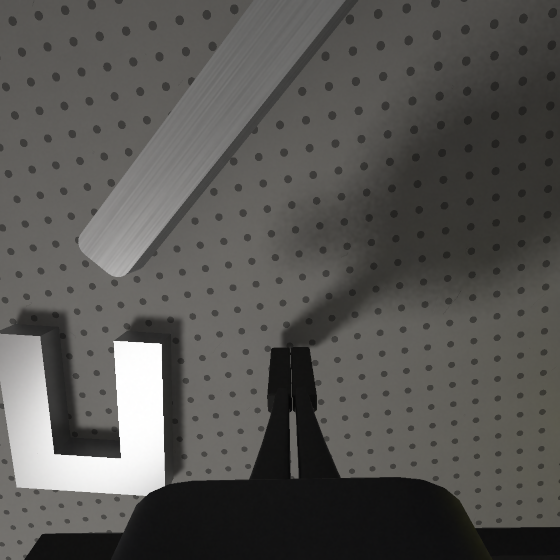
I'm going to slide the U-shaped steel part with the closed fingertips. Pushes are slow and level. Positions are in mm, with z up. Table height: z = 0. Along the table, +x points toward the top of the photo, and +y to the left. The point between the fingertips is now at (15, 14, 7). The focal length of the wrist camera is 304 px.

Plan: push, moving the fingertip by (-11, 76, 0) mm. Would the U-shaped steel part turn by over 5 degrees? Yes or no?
Yes

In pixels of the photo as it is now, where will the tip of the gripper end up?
(136, 374)

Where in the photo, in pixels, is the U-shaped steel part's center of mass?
(92, 421)
